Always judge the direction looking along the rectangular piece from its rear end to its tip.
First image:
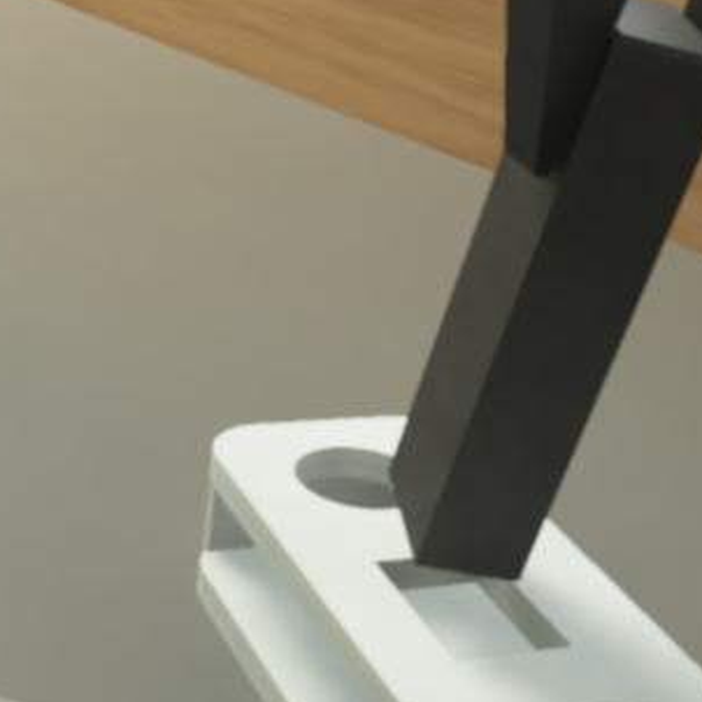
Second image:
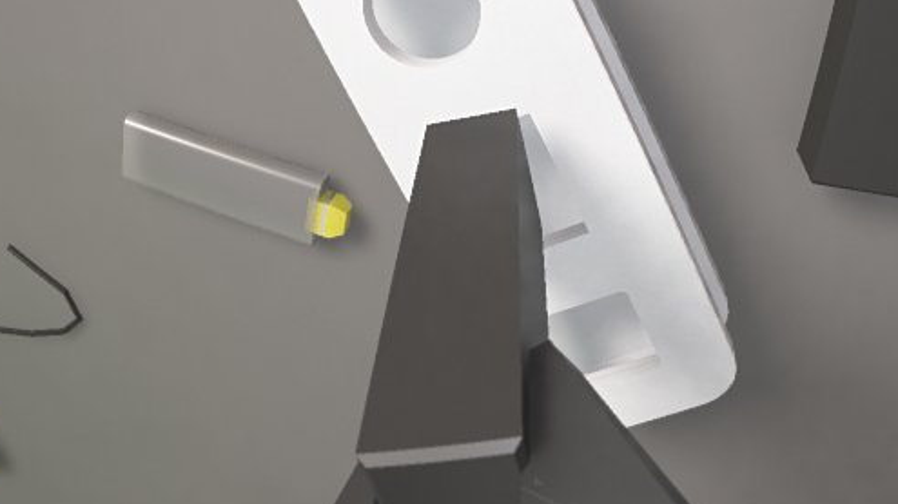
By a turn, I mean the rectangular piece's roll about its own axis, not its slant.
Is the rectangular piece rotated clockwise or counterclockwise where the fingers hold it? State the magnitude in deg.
26° clockwise
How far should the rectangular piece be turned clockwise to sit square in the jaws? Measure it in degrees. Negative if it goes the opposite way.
-26
